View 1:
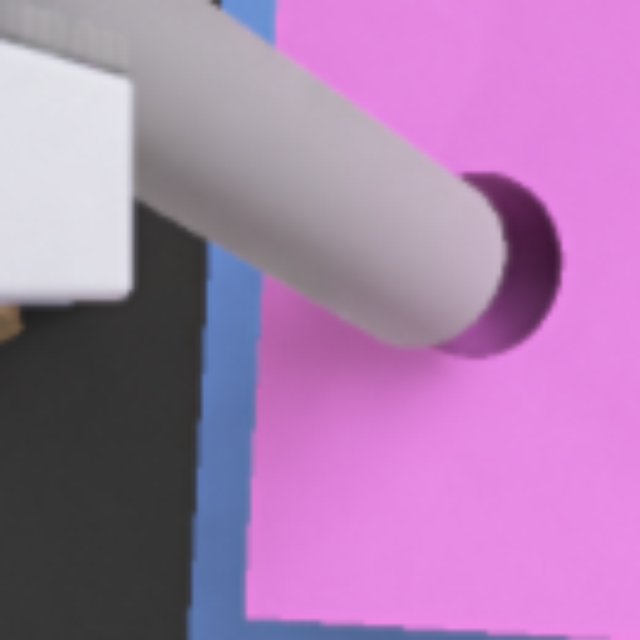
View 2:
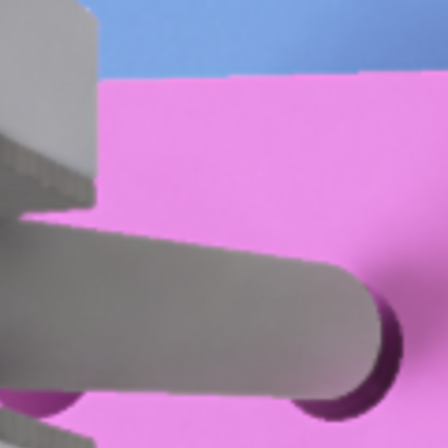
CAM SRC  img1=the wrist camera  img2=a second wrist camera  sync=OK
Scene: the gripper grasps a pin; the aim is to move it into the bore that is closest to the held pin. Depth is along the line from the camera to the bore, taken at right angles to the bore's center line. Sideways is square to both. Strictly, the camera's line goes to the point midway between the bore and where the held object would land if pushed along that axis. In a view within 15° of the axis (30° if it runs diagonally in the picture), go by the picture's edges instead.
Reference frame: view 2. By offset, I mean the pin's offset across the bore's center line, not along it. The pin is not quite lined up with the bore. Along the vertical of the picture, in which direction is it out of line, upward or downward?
Upward
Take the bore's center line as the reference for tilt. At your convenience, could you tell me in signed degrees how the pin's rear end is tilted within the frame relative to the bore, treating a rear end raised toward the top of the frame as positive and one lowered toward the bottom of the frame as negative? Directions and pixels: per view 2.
-9°
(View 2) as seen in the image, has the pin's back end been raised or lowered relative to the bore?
it's been lowered.
